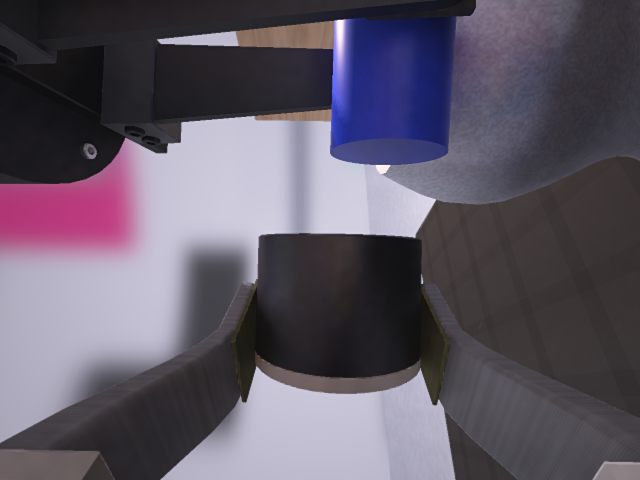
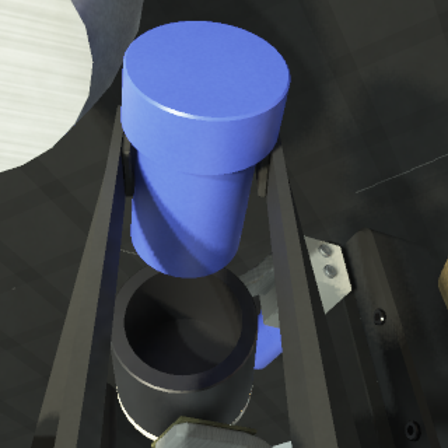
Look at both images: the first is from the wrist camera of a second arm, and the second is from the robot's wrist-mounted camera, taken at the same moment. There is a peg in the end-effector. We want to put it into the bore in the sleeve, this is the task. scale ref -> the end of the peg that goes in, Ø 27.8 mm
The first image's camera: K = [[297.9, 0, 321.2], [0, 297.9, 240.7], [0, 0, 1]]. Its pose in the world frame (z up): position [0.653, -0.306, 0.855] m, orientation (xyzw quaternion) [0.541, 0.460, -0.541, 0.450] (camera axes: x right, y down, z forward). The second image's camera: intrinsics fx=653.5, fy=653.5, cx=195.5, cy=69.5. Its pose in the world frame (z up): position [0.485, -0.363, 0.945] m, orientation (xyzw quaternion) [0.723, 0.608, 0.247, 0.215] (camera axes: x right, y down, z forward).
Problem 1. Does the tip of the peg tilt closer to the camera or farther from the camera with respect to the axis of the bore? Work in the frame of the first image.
farther
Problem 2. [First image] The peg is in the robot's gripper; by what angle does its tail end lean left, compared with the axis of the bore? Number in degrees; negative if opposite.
-1
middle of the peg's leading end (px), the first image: [386, 154]
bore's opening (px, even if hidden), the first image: [339, 238]
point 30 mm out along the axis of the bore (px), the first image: [341, 118]
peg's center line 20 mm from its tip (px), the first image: [390, 69]
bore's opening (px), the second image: [183, 317]
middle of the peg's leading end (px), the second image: [185, 231]
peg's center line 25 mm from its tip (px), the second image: [194, 160]
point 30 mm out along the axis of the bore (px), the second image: [181, 244]
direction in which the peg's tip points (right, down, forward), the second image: [-0.10, 0.81, 0.59]
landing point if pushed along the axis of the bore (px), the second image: [186, 280]
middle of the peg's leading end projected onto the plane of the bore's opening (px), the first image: [385, 238]
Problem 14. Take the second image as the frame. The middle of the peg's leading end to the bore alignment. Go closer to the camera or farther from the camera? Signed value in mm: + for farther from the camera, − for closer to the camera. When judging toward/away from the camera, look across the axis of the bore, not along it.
-11.2
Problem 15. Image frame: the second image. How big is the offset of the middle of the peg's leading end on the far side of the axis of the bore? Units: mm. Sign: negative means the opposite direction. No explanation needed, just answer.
11.2
